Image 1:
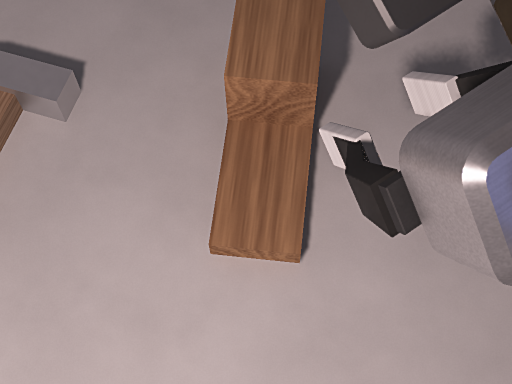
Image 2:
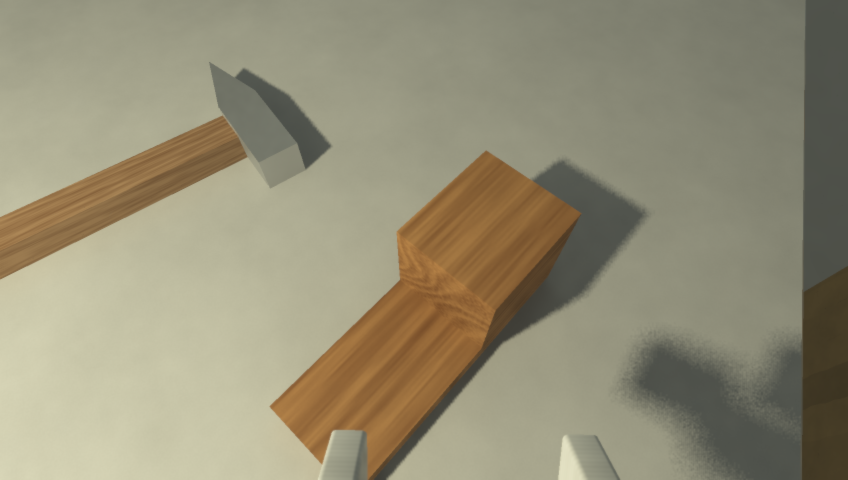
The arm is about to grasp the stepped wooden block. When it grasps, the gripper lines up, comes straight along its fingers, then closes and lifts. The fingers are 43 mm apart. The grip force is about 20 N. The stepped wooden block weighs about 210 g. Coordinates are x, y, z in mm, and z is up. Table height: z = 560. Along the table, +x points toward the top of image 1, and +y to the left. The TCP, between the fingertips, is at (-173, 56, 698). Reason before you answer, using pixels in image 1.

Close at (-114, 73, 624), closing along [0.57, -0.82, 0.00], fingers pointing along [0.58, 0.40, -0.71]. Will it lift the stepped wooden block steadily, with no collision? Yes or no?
Open fingertips: (295, 116) and (351, 82)
Their height above the table: 64 mm
Way in: clear.
Between the pads: nothing. They close 6 mm short of it.
Answer: No
